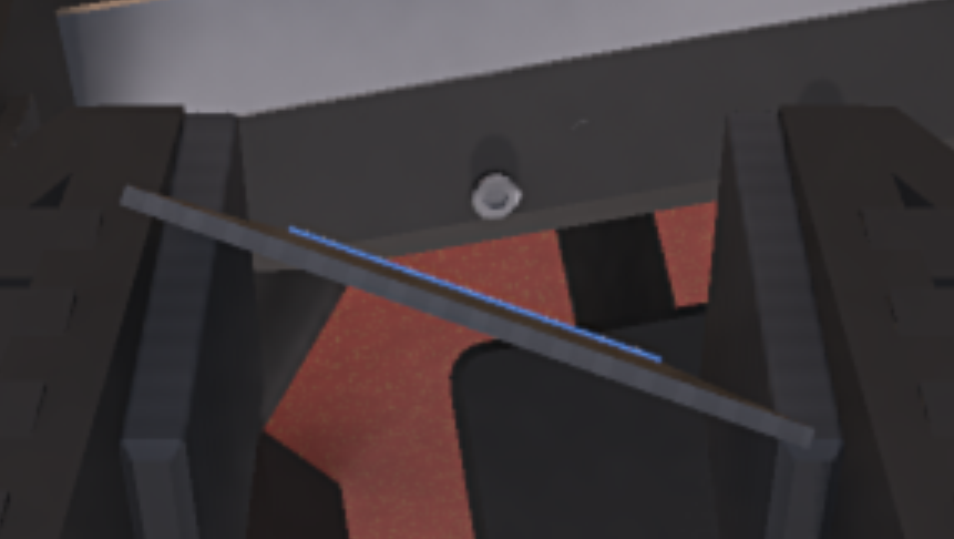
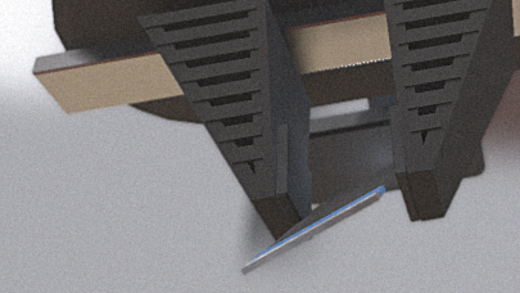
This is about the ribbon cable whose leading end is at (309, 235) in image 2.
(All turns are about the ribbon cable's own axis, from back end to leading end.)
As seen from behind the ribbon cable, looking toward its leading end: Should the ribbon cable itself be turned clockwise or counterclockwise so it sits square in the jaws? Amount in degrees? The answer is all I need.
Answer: Counterclockwise, 19°
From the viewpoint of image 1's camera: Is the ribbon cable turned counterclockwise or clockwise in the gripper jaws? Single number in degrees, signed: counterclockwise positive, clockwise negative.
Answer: -19
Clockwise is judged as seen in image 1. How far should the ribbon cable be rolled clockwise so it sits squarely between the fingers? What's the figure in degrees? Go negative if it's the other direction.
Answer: -19
